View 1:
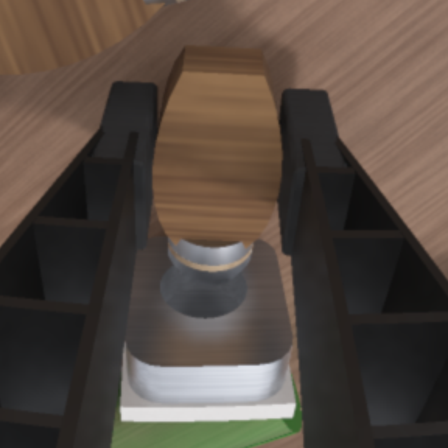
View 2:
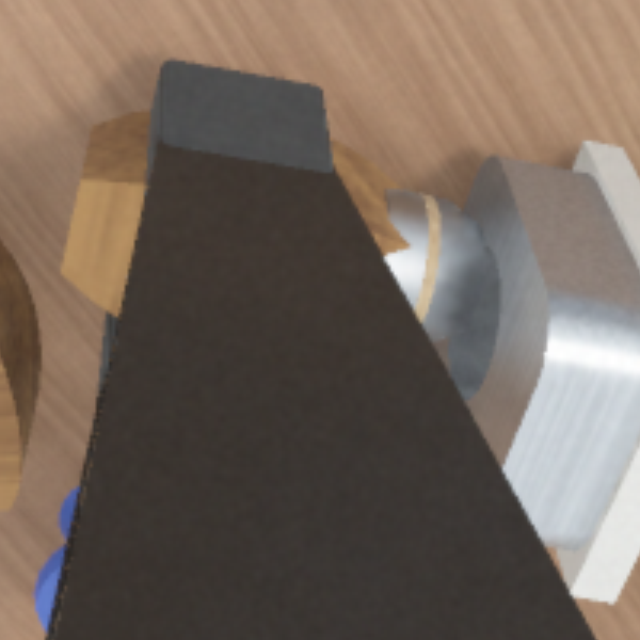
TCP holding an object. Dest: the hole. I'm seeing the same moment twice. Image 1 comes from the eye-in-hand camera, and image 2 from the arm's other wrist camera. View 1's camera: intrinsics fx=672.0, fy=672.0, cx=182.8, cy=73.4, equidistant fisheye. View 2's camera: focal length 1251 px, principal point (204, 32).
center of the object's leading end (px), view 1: (208, 263)
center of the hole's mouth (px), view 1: (203, 286)
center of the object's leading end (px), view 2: (465, 277)
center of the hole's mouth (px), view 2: (473, 322)
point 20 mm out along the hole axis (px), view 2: (314, 292)
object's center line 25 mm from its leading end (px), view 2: (273, 238)
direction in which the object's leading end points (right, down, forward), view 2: [0.98, 0.21, 0.07]
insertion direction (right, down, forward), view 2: [0.98, 0.20, 0.06]
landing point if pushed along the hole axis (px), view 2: (467, 277)
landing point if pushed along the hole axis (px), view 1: (208, 264)
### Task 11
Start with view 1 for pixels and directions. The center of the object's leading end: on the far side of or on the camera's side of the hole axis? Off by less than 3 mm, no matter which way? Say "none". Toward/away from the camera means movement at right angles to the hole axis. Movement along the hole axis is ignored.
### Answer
far side
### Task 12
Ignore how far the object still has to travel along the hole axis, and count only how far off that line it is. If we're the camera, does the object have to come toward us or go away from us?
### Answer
toward us
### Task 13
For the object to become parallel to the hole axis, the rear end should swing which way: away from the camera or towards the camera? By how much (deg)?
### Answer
0 degrees
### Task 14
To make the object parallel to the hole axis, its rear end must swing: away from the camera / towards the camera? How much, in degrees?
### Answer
0 degrees
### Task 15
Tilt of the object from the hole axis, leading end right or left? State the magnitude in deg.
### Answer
1 degree left
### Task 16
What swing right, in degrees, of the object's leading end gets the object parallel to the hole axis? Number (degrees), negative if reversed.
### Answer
1
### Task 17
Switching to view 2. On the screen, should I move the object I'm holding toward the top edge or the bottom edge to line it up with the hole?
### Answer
bottom
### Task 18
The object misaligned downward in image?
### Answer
No
